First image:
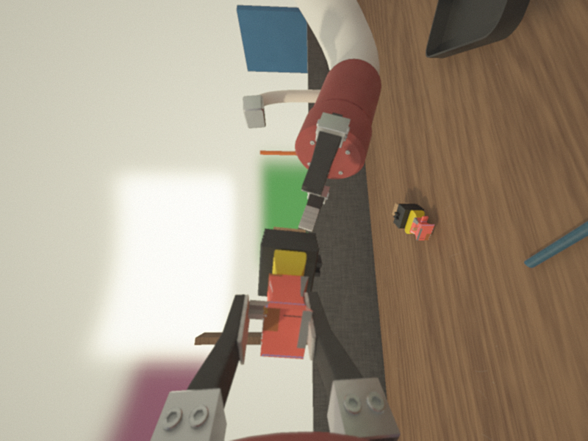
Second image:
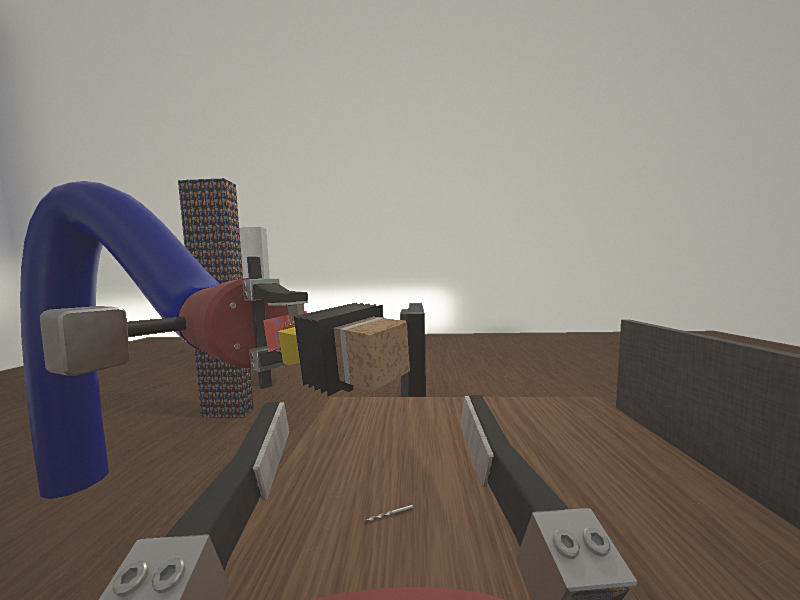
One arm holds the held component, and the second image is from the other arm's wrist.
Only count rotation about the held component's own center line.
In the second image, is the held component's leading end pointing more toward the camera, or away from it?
toward

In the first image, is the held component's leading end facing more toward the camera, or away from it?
away

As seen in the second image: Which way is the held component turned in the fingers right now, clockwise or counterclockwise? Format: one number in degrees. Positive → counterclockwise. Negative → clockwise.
+5

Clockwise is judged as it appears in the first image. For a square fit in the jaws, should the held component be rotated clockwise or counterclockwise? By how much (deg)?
counterclockwise, 5°

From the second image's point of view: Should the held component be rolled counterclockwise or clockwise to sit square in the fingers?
clockwise
